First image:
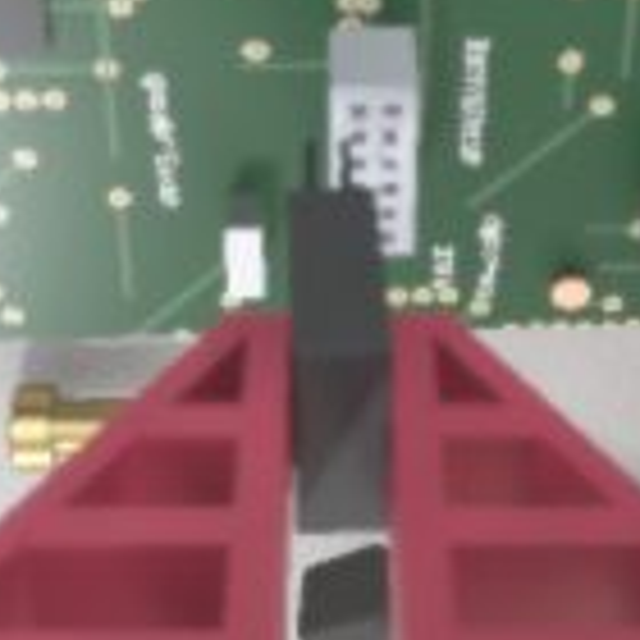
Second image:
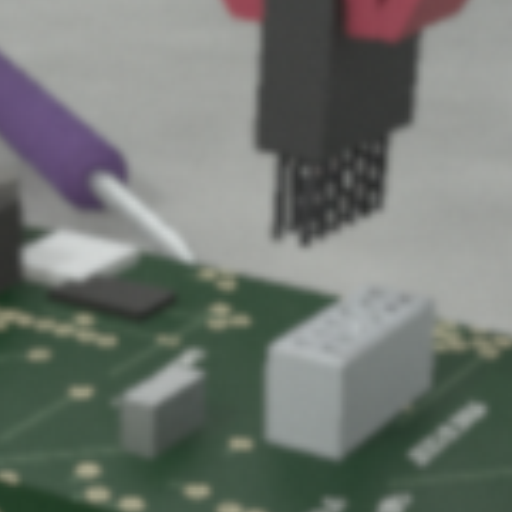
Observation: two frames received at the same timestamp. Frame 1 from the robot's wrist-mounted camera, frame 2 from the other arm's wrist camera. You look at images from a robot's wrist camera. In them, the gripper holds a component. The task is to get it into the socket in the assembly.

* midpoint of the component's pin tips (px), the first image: [326, 214]
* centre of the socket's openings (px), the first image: [373, 177]
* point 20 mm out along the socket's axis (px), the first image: [387, 360]
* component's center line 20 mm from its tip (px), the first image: [340, 405]
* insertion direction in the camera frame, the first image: [-0.04, -0.59, 0.81]
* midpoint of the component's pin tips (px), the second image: [329, 224]
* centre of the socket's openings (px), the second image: [355, 319]
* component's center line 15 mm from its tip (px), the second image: [343, 45]
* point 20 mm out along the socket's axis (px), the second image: [365, 82]
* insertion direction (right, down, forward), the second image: [-0.05, 0.94, 0.34]
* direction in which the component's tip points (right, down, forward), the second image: [-0.08, 0.95, 0.31]
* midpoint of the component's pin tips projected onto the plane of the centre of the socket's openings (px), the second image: [326, 301]
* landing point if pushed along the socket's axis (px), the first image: [324, 156]

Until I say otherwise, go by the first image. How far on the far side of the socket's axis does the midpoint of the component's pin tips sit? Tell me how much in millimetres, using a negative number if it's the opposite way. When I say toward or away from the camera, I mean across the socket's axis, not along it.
-2

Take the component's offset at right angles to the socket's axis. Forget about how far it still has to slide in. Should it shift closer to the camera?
No

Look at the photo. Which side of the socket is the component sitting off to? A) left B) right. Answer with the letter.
A

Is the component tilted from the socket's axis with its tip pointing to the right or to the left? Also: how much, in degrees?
left, 1 degree

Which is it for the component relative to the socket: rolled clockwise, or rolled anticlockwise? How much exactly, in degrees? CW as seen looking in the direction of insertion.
0 degrees

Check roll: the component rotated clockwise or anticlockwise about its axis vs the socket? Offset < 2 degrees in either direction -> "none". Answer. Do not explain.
none

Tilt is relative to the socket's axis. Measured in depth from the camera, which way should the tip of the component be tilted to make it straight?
Toward the camera
